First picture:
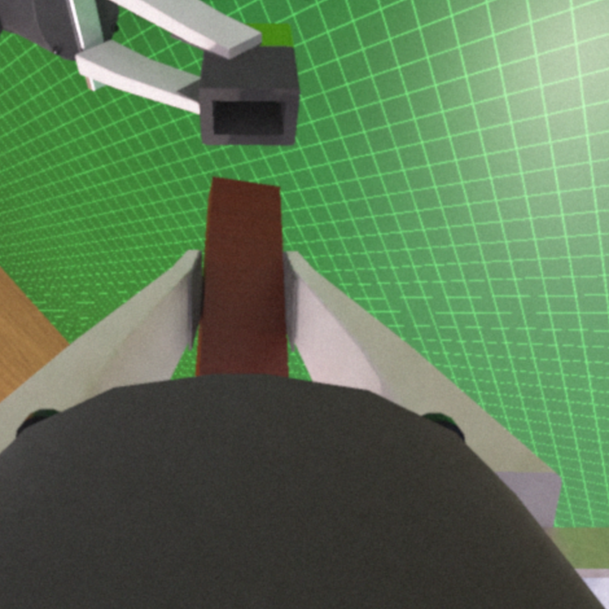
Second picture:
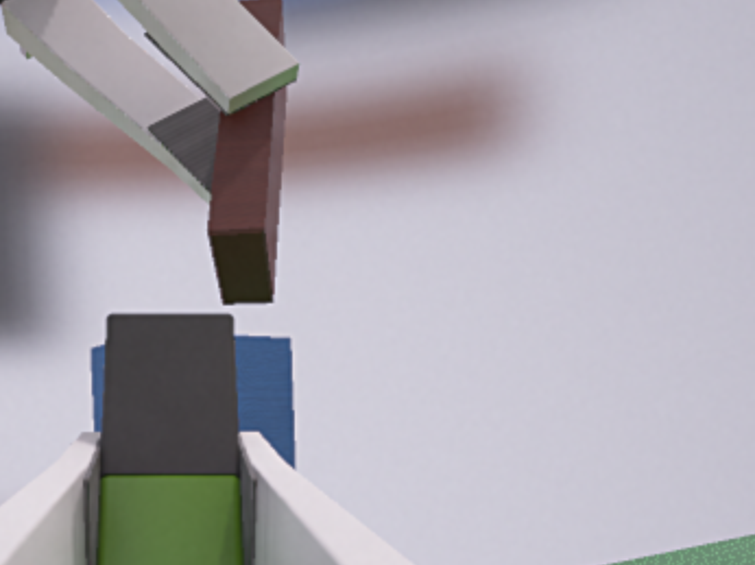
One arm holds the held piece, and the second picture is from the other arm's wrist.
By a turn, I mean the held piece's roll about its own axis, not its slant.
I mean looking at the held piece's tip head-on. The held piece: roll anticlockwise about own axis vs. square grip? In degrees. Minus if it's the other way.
11

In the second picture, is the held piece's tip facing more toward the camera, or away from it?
toward

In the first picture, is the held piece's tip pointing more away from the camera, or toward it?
away
